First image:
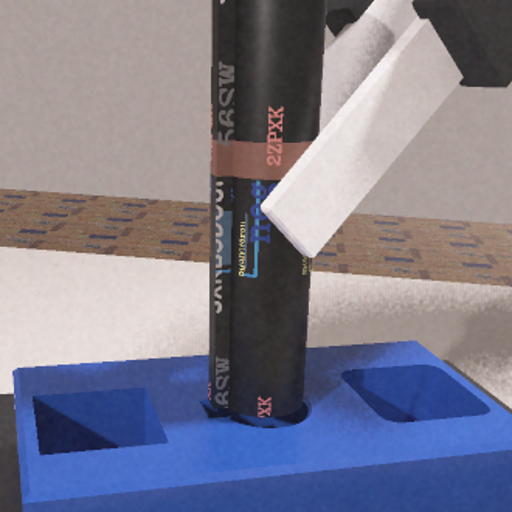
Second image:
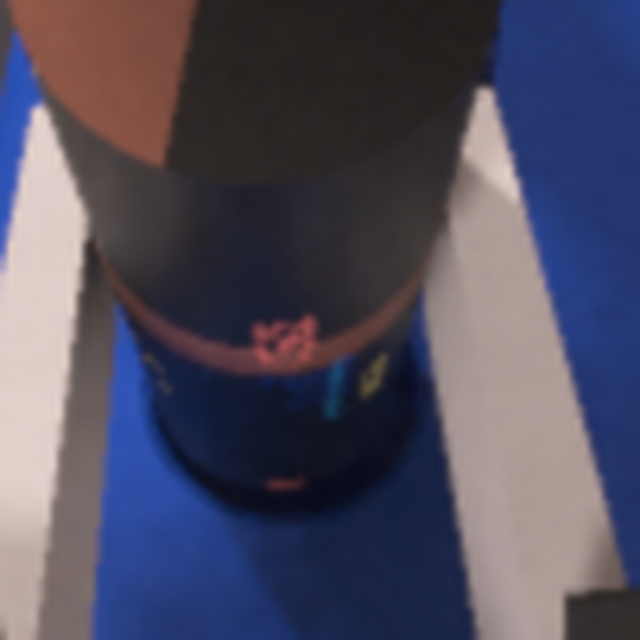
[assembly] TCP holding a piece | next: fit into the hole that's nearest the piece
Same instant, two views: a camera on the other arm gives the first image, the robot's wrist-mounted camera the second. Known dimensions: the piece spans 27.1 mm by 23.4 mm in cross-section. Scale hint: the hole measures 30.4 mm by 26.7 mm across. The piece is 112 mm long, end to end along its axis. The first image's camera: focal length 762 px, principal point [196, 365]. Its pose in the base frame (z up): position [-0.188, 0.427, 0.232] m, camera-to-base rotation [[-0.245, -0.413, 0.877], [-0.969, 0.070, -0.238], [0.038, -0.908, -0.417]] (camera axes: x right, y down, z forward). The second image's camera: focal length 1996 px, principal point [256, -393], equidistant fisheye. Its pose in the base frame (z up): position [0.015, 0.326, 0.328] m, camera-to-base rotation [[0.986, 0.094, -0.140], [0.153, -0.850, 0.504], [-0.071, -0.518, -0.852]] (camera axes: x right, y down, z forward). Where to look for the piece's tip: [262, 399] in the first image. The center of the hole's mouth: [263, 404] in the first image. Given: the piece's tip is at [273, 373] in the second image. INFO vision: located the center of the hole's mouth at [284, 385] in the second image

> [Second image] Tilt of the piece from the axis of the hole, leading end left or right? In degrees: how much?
3° left
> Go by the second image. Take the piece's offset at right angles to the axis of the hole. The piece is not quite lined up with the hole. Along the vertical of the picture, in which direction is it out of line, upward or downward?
Upward
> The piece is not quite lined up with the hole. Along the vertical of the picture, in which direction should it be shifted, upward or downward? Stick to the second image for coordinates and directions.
Downward
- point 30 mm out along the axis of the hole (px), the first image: [271, 308]
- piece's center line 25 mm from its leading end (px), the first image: [265, 318]
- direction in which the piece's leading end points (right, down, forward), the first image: [0.00, 0.93, 0.38]
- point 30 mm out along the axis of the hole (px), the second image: [264, 331]
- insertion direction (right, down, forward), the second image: [0.07, 0.52, 0.85]
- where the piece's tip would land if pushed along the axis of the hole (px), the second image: [274, 377]
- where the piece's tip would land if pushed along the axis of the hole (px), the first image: [262, 406]
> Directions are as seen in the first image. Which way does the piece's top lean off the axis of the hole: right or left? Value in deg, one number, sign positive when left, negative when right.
+2
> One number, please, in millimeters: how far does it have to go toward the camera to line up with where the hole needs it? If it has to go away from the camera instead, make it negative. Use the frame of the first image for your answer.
-1 mm
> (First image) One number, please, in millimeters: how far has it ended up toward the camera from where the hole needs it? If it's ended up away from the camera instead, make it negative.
+1 mm
